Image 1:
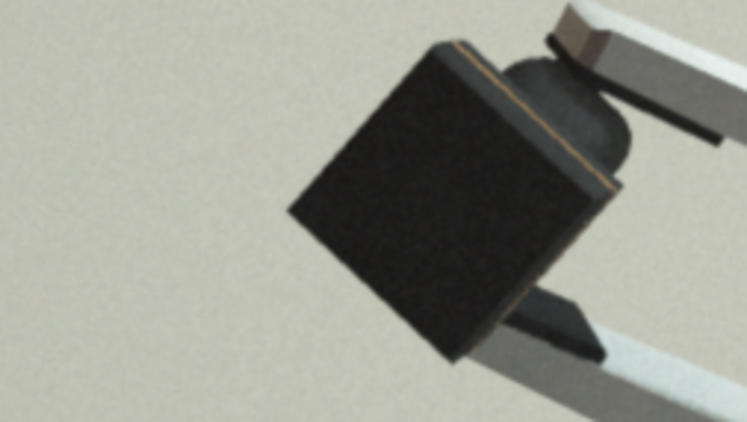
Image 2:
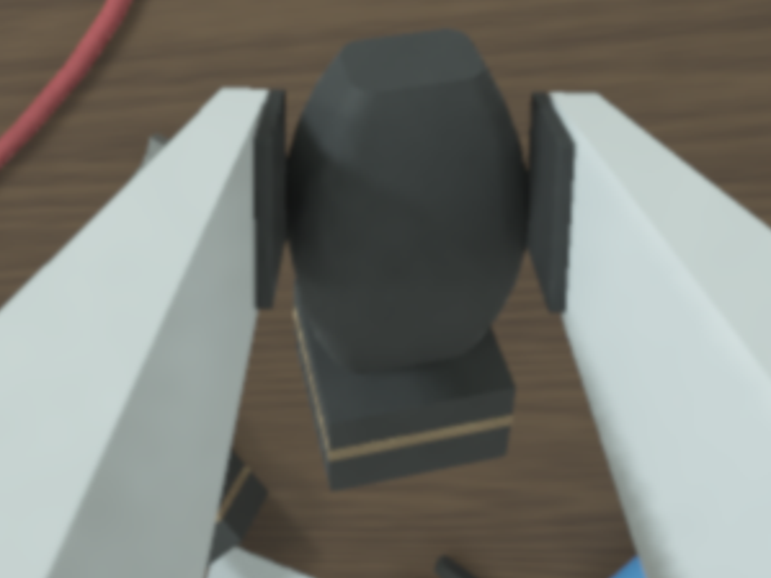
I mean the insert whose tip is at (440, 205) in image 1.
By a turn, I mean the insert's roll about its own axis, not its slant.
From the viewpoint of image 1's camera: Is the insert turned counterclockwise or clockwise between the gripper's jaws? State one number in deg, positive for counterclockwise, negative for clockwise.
-14

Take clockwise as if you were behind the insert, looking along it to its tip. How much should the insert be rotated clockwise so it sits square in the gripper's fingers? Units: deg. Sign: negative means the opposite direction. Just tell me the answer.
14

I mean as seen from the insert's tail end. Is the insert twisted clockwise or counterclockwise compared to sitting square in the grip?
Counterclockwise
